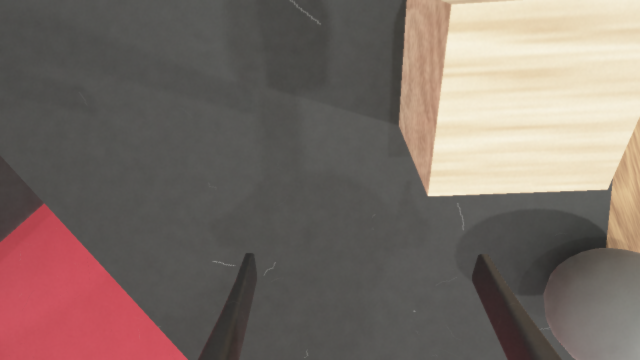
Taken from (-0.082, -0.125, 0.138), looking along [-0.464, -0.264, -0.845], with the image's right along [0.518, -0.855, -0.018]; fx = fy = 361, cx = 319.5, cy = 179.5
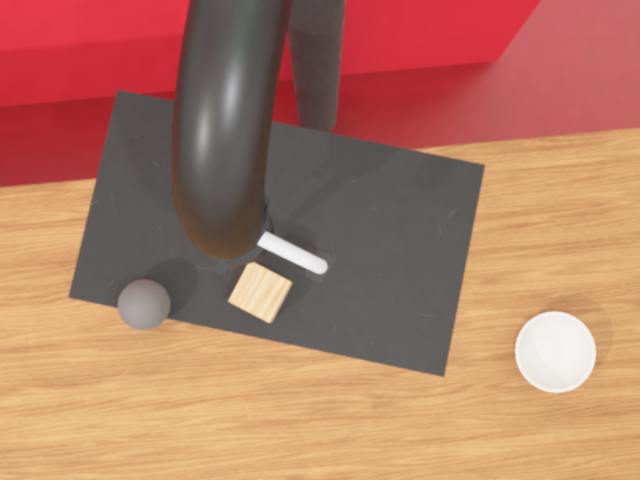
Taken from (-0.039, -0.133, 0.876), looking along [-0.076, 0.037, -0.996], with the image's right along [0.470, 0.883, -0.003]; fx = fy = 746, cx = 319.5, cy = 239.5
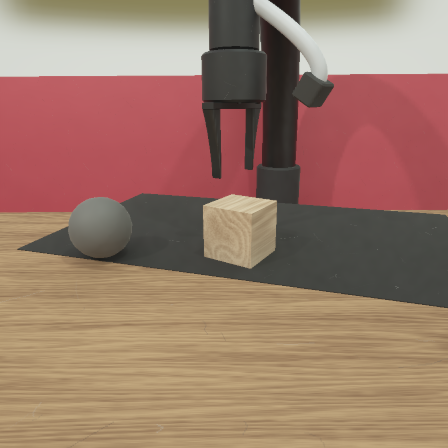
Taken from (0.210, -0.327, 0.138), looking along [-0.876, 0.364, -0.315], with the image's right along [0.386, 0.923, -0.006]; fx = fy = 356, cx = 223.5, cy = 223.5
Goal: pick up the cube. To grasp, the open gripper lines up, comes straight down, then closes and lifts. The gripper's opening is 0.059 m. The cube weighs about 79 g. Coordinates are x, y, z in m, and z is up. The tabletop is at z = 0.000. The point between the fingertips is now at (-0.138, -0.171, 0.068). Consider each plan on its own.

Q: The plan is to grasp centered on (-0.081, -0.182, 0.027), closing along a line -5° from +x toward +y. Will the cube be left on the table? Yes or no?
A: Yes

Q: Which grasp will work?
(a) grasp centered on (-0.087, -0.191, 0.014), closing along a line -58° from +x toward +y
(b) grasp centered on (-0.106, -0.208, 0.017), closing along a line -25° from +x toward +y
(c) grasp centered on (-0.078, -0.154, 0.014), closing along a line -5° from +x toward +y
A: (a)

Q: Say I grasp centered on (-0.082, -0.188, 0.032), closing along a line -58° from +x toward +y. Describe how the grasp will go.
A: It's held firmly, and lifts cleanly.
